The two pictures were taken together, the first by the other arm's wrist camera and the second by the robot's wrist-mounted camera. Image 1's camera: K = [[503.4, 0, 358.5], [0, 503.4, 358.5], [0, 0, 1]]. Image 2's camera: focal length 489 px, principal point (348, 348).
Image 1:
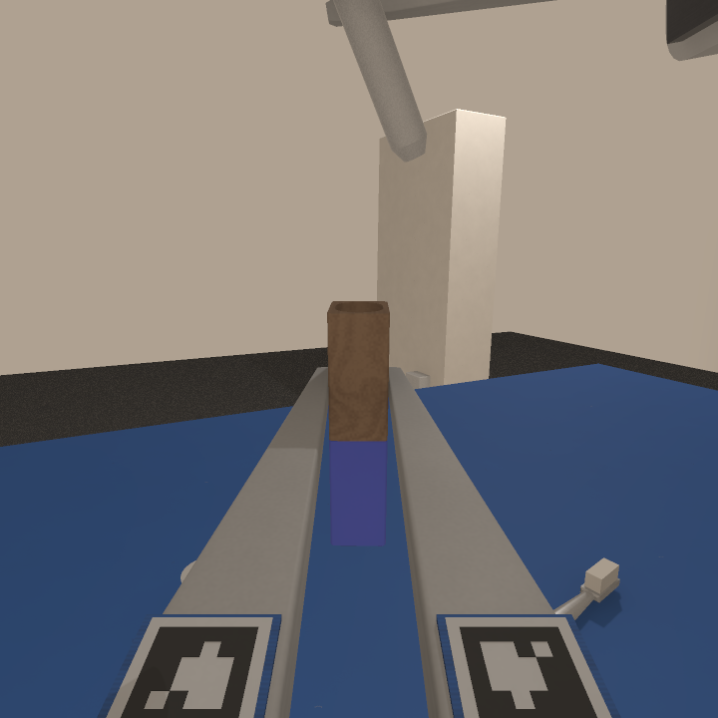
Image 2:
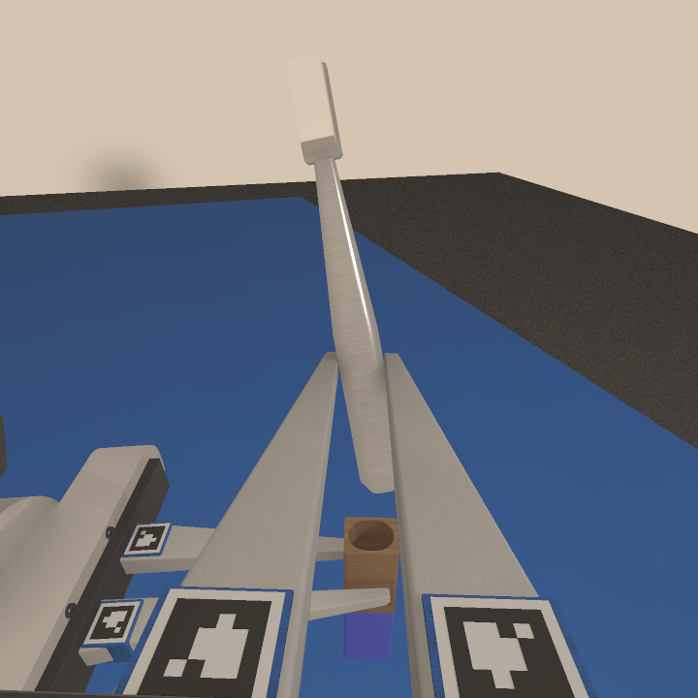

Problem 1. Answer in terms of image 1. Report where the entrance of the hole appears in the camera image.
(359, 306)
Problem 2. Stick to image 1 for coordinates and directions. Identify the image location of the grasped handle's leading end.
(414, 156)
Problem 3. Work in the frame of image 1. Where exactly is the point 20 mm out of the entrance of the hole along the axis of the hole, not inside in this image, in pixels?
(359, 232)
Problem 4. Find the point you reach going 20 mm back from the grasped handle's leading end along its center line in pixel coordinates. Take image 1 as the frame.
(384, 76)
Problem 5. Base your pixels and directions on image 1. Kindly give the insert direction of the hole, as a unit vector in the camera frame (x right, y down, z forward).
[0.00, 0.96, 0.27]
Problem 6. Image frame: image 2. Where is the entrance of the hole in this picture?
(371, 535)
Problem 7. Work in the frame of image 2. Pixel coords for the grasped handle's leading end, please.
(383, 488)
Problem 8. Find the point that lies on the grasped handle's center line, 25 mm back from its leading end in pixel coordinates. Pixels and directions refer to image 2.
(369, 410)
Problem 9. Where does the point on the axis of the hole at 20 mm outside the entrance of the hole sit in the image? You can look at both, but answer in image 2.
(372, 497)
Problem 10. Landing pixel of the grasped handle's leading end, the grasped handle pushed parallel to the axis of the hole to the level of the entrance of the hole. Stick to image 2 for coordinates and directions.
(379, 569)
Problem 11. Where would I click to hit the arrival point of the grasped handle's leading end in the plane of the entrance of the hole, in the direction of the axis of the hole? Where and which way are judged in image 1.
(409, 305)
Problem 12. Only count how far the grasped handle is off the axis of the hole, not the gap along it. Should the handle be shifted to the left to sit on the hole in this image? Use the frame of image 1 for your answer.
Yes
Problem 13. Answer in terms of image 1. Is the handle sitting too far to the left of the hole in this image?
No
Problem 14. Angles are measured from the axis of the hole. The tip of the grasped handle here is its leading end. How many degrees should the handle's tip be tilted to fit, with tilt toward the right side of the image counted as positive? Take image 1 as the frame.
-24°
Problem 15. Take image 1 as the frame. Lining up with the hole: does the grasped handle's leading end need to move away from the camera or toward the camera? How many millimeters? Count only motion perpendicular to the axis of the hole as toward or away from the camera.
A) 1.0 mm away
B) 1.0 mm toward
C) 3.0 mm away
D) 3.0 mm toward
D
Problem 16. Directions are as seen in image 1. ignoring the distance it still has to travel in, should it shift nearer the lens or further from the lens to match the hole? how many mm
nearer the lens, 3.0 mm
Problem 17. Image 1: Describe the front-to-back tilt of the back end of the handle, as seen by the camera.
Leaning toward the camera
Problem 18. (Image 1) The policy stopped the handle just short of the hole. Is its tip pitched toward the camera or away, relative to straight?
Its tip is pitched away from the camera.
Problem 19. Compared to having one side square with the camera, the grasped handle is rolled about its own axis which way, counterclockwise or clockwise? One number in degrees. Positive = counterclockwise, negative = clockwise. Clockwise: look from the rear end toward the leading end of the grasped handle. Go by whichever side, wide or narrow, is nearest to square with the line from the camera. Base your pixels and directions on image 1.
4
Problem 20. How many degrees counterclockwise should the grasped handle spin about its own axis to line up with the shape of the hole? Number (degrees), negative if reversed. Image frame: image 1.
1
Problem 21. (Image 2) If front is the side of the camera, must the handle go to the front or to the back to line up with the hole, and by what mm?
To the back, 14.1 mm.
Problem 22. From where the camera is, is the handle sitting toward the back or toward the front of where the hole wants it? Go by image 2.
front
